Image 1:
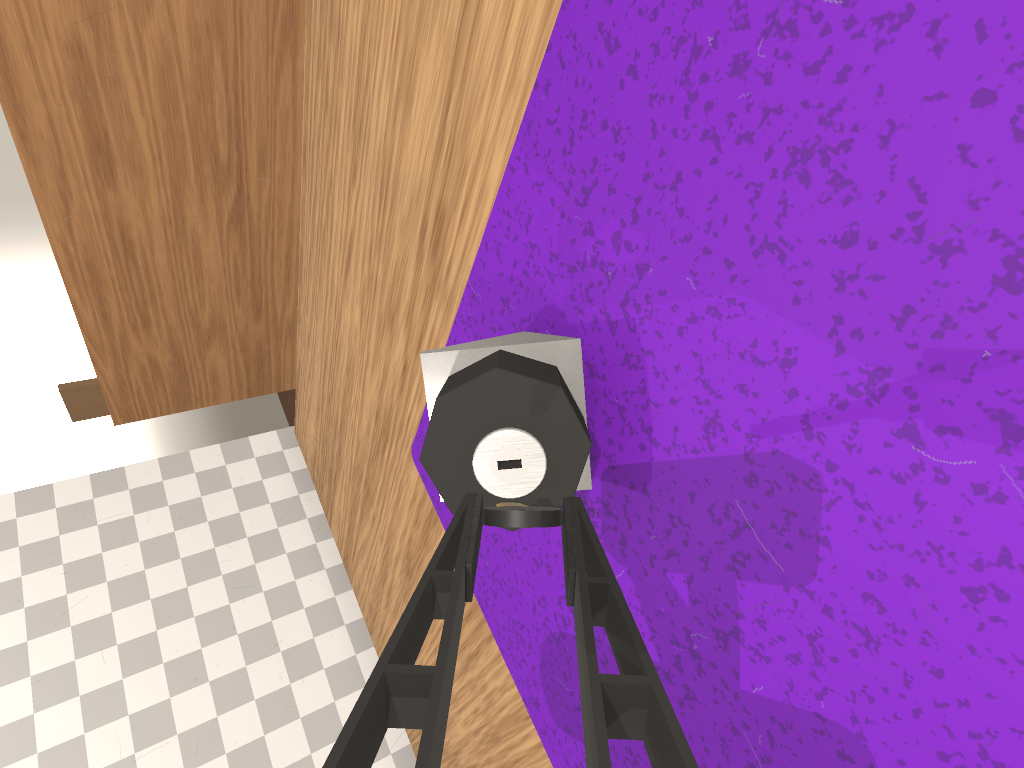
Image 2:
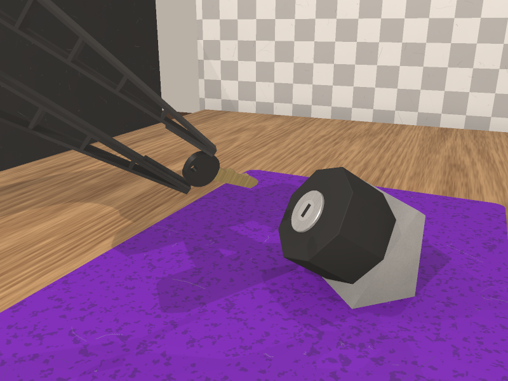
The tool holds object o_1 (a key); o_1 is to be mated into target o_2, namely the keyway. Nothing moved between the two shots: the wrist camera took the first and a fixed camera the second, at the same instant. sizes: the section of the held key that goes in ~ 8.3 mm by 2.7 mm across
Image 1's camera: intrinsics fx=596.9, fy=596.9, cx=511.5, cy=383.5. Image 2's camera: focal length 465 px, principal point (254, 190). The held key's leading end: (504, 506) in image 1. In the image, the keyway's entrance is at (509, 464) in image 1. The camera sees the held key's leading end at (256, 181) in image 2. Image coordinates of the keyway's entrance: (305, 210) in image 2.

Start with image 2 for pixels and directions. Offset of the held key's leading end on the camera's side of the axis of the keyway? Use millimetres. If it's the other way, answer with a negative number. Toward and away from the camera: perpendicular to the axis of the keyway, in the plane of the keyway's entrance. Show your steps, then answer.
Image 2: leading end at (256, 181), keyway at (305, 210)
Image 1: leading end at (504, 506), keyway at (509, 464)
Let g be the gap along the axis, d the offset away from image 2's camera, and s the offset downward in image 2
s ≈ -0.1 mm
In image 2 it looks 32.4 mm out along the axis: 0.85 g + 0.53 d = 32.4
In image 1 it looks 13.0 mm out along the axis: 0.36 g + 0.9 d - 0.25 s = 13.0
Solving: g = 38.8 mm, d = -1.1 mm
Answer: 1.1

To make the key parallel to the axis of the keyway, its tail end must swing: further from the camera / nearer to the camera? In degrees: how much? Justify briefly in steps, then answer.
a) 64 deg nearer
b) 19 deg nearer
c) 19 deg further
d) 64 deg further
If it were straight, the key would be seen about 65° from end-on
It's seen about 46° from end-on
Its tail end leans 65 - 46 = 19° nearer to the camera, so its leading end points further from the camera
Answer: c

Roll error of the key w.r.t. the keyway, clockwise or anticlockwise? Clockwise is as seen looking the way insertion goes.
clockwise

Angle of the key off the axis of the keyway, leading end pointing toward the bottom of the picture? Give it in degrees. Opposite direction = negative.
-12
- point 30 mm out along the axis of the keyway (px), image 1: (507, 498)
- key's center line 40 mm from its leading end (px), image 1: (522, 516)
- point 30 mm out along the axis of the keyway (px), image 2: (267, 188)
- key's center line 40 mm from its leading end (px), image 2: (201, 169)
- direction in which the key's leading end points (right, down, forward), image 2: [0.70, 0.15, 0.70]
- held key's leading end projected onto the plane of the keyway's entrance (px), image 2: (307, 210)
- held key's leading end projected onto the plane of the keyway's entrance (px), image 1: (508, 461)

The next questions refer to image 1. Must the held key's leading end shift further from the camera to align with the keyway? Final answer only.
yes

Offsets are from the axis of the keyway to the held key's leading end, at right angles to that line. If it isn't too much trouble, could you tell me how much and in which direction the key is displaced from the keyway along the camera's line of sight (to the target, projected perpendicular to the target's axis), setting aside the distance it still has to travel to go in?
1.3 mm toward the camera

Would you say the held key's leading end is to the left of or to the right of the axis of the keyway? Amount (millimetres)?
left, 0.5 mm
